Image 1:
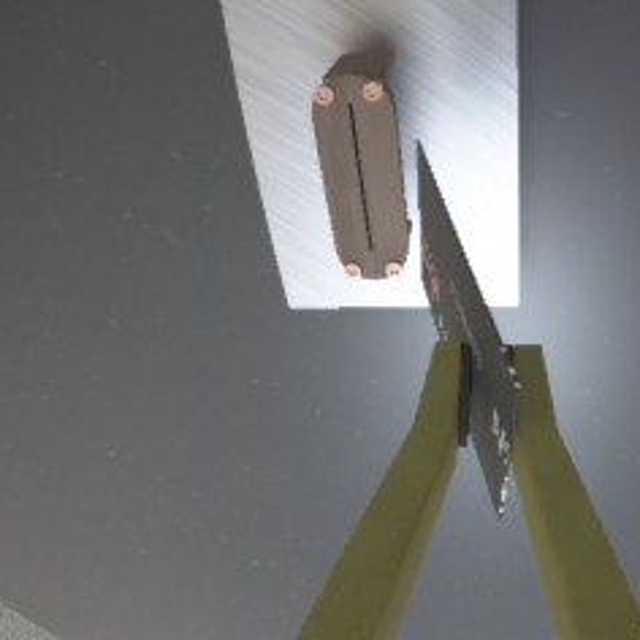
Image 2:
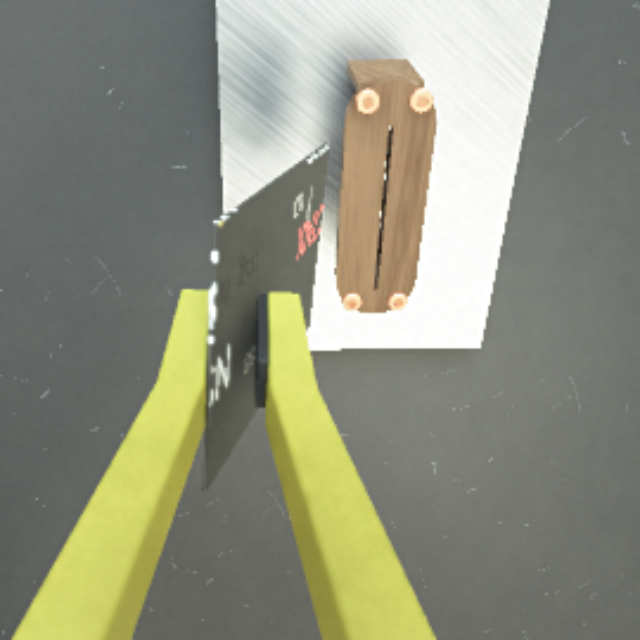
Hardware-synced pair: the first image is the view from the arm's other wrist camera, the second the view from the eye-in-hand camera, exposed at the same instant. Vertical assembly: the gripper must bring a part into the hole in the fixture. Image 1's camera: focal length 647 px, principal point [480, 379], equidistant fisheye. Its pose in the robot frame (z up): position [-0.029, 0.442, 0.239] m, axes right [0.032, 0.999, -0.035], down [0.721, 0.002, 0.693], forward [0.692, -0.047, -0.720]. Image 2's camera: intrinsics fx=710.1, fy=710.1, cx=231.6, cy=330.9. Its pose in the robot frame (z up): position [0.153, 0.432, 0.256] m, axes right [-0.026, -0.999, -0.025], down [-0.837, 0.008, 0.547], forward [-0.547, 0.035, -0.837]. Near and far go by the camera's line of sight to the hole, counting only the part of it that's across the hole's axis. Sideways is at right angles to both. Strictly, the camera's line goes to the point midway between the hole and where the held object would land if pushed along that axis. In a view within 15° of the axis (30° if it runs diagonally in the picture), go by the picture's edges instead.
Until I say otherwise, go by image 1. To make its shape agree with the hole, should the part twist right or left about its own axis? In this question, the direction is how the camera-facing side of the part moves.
Left

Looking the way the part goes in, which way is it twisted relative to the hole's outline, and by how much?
Clockwise, 2.9°

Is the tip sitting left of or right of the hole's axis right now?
Right

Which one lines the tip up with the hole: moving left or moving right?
Left

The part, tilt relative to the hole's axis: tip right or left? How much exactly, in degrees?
19.9° left

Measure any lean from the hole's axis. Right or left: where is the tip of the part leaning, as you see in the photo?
left

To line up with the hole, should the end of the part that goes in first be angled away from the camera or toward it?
away

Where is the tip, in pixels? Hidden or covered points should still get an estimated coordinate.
[419, 217]

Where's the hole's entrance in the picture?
[361, 180]

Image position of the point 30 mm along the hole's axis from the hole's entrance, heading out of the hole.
[341, 227]

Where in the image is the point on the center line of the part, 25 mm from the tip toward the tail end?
[439, 272]

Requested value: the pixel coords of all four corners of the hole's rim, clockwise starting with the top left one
[348, 106], [352, 105], [372, 247], [369, 247]

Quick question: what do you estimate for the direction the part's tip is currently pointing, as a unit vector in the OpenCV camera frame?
[-0.28, -0.77, 0.58]

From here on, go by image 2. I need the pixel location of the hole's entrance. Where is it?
[382, 214]

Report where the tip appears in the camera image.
[318, 238]

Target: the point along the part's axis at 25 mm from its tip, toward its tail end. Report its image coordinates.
[295, 265]

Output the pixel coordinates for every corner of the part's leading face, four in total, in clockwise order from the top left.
[326, 146], [329, 147], [310, 321], [307, 321]

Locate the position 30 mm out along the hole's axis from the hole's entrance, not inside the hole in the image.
[399, 258]

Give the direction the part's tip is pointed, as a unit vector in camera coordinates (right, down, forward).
[0.33, -0.38, 0.86]

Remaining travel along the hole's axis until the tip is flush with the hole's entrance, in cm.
2.16 cm

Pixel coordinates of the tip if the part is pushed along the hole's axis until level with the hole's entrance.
[312, 208]

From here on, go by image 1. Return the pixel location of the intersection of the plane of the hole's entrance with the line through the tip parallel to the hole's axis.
[427, 184]
